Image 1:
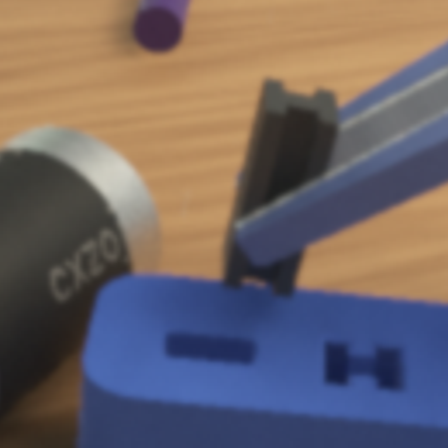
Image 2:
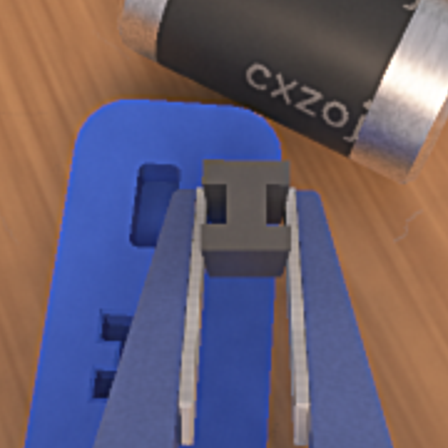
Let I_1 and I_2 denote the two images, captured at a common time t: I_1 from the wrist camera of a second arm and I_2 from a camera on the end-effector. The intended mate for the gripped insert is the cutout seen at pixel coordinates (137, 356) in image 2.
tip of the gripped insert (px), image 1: (256, 273)
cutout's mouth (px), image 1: (363, 363)
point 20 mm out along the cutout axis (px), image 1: (379, 259)
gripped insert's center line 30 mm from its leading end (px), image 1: (296, 121)
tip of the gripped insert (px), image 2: (245, 240)
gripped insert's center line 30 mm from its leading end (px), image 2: (246, 209)
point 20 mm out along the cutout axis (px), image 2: (128, 335)
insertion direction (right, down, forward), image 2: [-0.05, 0.50, 0.87]
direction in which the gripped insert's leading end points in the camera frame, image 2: [-0.02, 0.40, 0.92]
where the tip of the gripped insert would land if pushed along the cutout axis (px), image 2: (244, 248)
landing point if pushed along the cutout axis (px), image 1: (253, 300)
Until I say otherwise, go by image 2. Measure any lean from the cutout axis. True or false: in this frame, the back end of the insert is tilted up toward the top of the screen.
False
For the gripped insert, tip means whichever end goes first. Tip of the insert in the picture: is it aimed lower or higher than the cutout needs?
higher
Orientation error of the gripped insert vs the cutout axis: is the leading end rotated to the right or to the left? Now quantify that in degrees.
right, 2°
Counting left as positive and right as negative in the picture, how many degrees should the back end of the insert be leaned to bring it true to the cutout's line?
-2°
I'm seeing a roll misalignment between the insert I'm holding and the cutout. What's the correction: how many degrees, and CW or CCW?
3° CW
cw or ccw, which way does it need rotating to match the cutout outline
cw
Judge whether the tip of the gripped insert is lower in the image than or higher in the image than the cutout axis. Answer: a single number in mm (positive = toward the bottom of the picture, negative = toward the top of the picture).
-18
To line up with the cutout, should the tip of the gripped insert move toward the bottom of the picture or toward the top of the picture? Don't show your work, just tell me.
down
